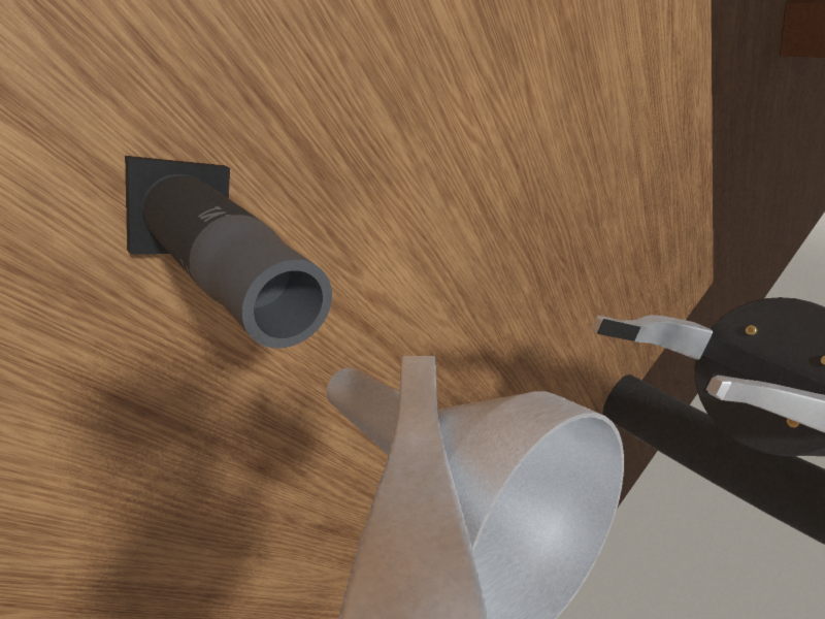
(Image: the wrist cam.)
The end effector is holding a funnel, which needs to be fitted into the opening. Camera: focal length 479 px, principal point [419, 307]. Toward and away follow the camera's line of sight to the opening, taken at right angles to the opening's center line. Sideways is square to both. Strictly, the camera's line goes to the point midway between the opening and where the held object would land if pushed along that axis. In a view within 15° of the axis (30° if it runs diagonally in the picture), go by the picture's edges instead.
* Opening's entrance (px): [289, 305]
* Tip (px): [345, 387]
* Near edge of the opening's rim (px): [266, 282]
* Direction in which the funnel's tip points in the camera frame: [-0.62, -0.23, 0.75]
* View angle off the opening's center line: 36°
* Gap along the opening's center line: 29.7 mm
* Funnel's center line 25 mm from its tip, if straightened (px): [398, 438]
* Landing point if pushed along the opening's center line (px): [297, 341]
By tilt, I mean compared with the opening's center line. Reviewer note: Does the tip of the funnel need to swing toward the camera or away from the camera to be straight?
The tip needs to swing 9° toward the camera.
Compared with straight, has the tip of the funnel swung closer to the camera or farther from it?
farther
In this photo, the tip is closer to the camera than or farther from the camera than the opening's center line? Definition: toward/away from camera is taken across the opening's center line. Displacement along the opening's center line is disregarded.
Farther
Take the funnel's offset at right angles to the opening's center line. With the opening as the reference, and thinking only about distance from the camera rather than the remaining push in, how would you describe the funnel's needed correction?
Closer to the camera
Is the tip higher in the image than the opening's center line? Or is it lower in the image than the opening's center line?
Lower
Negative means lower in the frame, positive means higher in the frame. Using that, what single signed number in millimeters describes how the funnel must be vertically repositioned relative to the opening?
+6.6 mm
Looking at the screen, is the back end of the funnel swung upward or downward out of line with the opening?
upward
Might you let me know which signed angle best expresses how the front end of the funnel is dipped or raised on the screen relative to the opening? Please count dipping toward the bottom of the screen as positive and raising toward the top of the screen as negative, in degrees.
+6°
